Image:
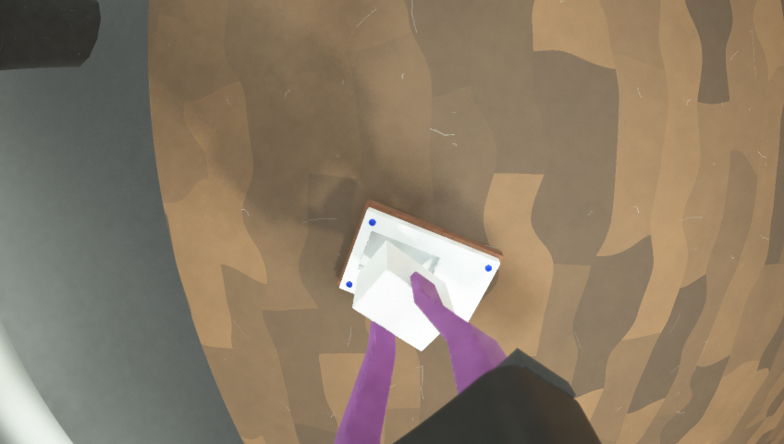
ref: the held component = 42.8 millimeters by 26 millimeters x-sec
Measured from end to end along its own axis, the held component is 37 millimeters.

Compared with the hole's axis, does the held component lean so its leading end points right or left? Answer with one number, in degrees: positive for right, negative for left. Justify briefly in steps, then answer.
Leading end at [402, 278]
30 mm back along its center line: [404, 306]
If it were straight, that would be at [396, 305]
The difference has a component of 8.5 px right
At about 2.05 px/mm, that's 8.5 / 2.05 = 4.1 mm
Its tail end leans asin(4.1 / 30) = 8° that way, so its leading end points left
=> -8
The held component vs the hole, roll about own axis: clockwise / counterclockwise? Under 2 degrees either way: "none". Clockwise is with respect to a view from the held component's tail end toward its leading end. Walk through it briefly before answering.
Across its leading end, its midline runs from [372, 257] to [429, 297]
Matched to the hole, that would run from [367, 266] to [435, 288]
So it's rolled about 18° clockwise
=> clockwise
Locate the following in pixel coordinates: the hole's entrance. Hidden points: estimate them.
[398, 263]
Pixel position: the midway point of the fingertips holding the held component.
[402, 302]
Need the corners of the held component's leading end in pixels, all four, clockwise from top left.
[386, 240], [444, 282], [416, 311], [359, 273]
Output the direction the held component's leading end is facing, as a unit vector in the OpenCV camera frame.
[-0.02, -0.31, 0.95]
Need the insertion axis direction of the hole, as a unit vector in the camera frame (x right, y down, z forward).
[0.12, -0.30, 0.95]
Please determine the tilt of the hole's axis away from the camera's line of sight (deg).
25 degrees
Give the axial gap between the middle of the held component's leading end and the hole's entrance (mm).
16.1 mm
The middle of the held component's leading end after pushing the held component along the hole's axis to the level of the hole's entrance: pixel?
[404, 266]
